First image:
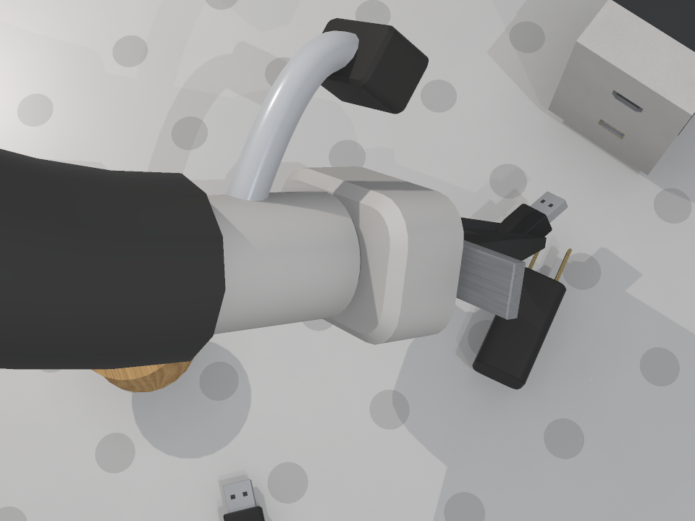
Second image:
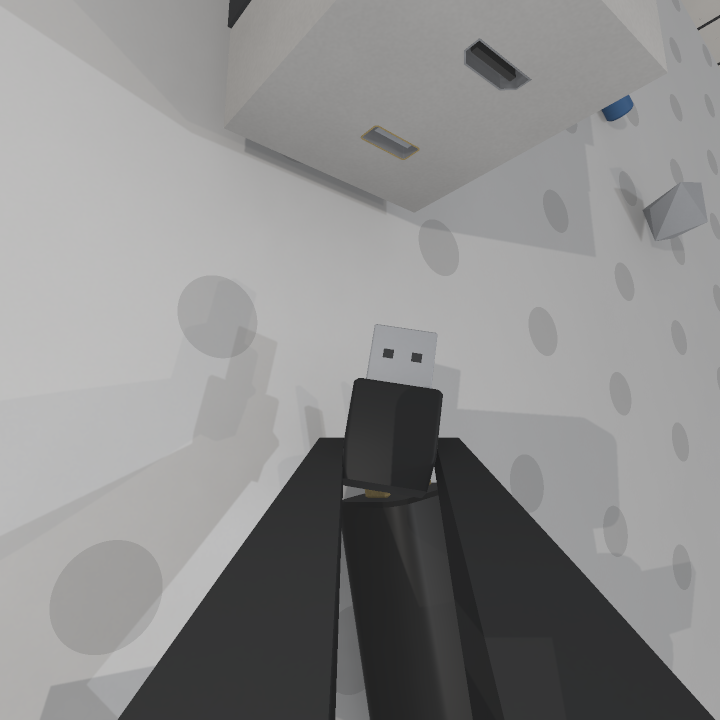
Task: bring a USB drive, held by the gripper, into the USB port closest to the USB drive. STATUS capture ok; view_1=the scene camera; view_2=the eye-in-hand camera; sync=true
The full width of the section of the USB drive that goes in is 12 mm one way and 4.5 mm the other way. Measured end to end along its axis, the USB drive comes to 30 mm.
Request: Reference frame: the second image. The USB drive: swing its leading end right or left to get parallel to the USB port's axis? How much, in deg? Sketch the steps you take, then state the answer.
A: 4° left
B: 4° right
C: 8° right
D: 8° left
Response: Leading end at (405, 332)
20 mm back along its center line: (391, 433)
If it were straight, that would be at (407, 437)
The difference has a component of 16.1 px left
At about 5.52 px/mm, that's 16.1 / 5.52 = 2.9 mm
Its rear end leans asin(2.9 / 20) = 8° that way, so its leading end points right
Answer: D
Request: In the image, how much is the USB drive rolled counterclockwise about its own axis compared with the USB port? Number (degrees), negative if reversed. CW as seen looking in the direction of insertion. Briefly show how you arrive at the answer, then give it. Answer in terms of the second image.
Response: Across its leading end, its midline runs from (374, 328) to (436, 337)
Matched to the USB port, that would run from (382, 320) to (426, 343)
So it's rolled about 39° counterclockwise
Answer: 39
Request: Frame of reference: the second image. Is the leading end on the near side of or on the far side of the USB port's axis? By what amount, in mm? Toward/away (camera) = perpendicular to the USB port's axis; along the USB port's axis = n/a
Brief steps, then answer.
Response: The second image: leading end at (405, 332), USB port at (390, 143)
The first image: leading end at (557, 198), USB port at (611, 129)
Let g be the gap along the axis, d the offset away from the second image's camera, and s the offset to the right in the second image
s ≈ 2.3 mm
In the second image it looks 34.0 mm out along the axis: 0.81 g + 0.58 d - 0.01 s = 34.0
In the first image it looks -0.5 mm across the axis (right is positive): 0.73 d + 0.69 s = -0.5
Solving: g = 44.1 mm, d = -2.9 mm
Answer: near side, 2.9 mm
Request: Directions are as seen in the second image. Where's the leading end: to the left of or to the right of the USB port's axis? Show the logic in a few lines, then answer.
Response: Leading end at (405, 332), USB port at (390, 143)
Gap along the axis ≈ 43.8 mm
Pushed straight in, it lands at (401, 134)
Its miss has a component of 10.7 px right
Scale that way ≈ 4.68 px/mm
Offset = 10.7 / 4.68 = 2.3 mm
Answer: right
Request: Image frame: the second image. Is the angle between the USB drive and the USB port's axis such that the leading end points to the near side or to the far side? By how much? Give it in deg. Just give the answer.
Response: far side, 8°
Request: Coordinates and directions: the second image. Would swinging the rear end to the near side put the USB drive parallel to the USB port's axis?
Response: no
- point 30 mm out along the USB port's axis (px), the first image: (574, 178)
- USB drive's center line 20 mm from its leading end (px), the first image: (524, 227)
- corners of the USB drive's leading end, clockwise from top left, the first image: (547, 190), (565, 199), (568, 207), (550, 198)
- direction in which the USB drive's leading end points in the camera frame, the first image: [0.75, -0.63, 0.17]
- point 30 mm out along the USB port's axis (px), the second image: (392, 272)
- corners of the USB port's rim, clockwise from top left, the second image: (361, 137), (376, 125), (418, 149), (403, 159)
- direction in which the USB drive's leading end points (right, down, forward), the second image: [0.16, -0.92, 0.36]
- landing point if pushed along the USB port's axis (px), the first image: (612, 125)
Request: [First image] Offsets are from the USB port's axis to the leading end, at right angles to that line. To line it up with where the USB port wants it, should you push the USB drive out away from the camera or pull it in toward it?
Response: Push out
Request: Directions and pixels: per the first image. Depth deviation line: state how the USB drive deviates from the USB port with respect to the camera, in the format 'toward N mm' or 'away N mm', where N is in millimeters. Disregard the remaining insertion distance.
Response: toward 3.6 mm
